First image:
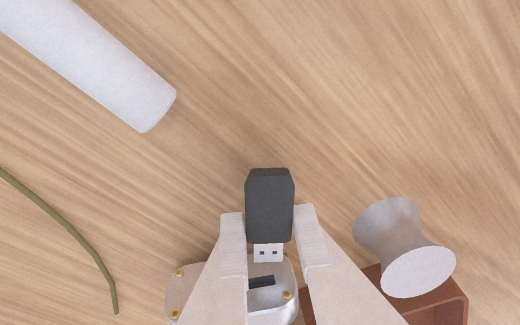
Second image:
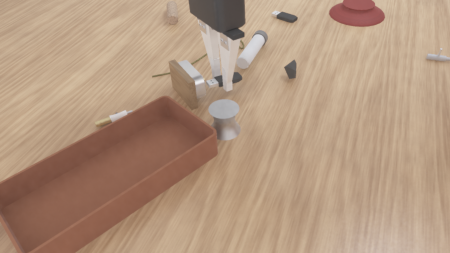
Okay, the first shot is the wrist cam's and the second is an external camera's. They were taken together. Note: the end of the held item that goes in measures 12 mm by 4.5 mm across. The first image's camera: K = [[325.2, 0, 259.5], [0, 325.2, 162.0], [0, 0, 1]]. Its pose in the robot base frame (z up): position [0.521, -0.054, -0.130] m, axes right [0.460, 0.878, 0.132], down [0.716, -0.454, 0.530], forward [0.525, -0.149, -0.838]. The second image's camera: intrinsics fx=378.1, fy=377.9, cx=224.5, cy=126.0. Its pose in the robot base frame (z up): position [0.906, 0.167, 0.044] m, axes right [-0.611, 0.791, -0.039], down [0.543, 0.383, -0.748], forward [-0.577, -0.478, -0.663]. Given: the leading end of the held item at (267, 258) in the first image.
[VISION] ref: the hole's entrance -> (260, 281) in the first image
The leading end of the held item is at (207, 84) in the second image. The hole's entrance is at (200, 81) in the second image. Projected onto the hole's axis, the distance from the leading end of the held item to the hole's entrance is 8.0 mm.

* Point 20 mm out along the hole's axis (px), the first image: (255, 249)
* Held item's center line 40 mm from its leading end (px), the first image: (269, 180)
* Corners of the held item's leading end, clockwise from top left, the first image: (253, 254), (281, 253), (282, 262), (253, 263)
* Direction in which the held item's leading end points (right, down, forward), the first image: [0.00, 0.86, 0.51]
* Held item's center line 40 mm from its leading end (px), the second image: (237, 76)
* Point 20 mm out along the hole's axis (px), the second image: (214, 76)
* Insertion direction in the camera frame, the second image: [-0.87, 0.36, -0.35]
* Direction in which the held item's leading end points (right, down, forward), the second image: [-0.91, 0.28, -0.30]
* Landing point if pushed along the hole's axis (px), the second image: (202, 86)
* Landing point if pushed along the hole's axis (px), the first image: (269, 270)
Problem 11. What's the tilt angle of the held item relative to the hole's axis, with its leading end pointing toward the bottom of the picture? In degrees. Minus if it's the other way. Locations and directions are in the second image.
-4.6
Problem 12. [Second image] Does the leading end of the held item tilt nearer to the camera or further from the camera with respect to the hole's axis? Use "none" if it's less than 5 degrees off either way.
none
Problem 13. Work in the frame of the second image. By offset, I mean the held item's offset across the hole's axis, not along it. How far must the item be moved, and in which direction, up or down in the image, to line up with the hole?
7 mm up
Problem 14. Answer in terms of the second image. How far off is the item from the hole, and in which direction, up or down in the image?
7 mm down
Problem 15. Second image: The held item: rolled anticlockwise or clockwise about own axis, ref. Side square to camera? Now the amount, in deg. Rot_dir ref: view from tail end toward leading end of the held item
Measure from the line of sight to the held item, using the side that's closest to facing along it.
Can't tell exactly from this view: probably between 18.0 degrees anticlockwise and 66.0 degrees anticlockwise. I'd look again from closer, or from another side.
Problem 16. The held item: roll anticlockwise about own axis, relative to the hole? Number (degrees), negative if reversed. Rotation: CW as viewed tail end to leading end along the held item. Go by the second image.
-4.7
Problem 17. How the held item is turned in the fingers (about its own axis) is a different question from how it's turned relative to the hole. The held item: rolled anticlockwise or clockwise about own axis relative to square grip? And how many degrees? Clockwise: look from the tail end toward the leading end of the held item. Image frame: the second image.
Clockwise, 1.3 degrees
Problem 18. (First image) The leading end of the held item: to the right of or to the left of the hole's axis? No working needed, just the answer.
Right
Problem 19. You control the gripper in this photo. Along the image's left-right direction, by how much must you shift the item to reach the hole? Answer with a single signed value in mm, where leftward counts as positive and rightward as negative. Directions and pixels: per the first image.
+4 mm
